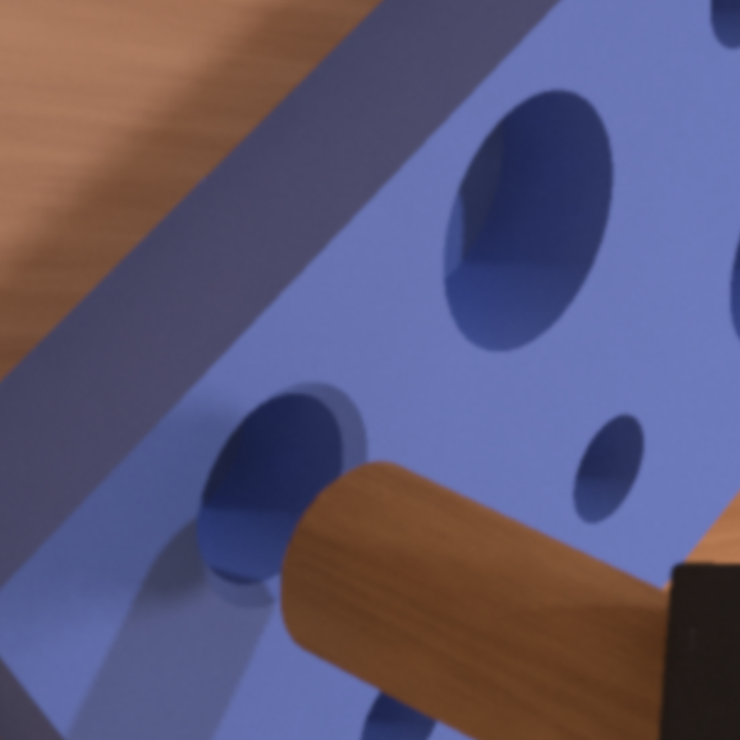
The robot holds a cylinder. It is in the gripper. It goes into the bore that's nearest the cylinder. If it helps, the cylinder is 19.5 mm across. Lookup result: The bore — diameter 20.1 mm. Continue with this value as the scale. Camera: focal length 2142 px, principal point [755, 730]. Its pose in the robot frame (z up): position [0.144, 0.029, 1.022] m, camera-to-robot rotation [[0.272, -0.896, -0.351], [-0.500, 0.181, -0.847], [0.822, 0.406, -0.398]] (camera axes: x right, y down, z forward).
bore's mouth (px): [285, 496]
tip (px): [344, 553]
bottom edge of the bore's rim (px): [239, 588]
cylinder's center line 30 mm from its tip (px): [597, 680]
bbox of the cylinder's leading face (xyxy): [279, 469, 405, 637]
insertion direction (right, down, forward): [-0.82, -0.41, 0.40]
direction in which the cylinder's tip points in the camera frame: [-0.82, -0.41, 0.40]
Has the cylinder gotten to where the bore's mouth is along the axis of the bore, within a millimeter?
no
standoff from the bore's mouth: 11.6 mm
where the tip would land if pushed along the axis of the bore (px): [254, 508]
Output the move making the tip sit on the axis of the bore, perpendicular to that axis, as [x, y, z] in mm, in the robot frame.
[0.8, -4.2, 0.0]
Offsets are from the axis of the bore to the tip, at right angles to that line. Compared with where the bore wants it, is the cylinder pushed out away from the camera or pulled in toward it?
Pulled in
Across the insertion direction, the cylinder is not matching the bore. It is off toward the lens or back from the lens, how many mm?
Toward the lens, 3.5 mm.
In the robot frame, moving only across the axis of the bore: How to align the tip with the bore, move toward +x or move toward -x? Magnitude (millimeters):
+x, 0.8 mm
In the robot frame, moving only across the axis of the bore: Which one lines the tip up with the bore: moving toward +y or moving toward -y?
-y
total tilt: 0.0°
